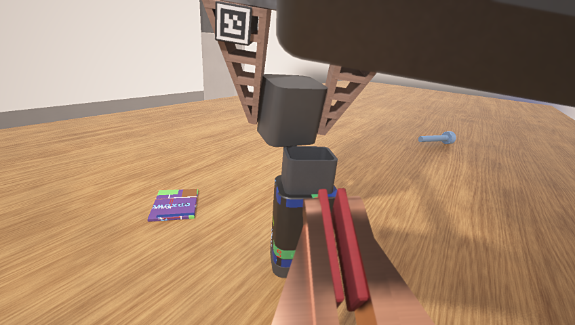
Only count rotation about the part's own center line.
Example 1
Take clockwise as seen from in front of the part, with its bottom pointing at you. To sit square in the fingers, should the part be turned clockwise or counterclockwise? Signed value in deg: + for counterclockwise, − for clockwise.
26.8
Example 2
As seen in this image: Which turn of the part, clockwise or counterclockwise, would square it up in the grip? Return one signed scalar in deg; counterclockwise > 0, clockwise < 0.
-26.8
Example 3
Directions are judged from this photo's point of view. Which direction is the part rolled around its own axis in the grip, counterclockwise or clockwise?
counterclockwise
